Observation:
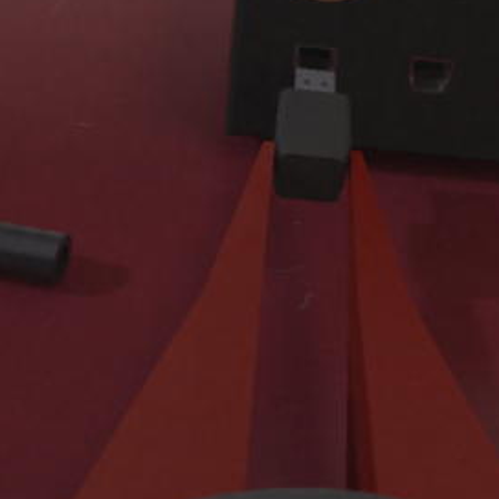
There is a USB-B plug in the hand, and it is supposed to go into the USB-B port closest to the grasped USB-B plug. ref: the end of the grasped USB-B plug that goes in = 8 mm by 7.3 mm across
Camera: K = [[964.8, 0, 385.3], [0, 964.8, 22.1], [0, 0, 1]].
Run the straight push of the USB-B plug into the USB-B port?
Yes. It's lined up and straight, so push it straight in.

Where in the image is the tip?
[314, 84]

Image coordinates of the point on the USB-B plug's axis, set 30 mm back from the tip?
[310, 167]

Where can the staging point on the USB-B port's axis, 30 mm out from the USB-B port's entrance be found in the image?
[312, 139]

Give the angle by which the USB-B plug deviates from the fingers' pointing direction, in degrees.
0.3 deg

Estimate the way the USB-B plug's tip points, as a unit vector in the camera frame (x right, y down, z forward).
[-0.04, -0.45, 0.89]

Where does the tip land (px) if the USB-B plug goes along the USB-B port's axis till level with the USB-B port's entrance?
[314, 63]

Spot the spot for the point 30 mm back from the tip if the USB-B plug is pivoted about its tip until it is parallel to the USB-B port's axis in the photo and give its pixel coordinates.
[311, 167]
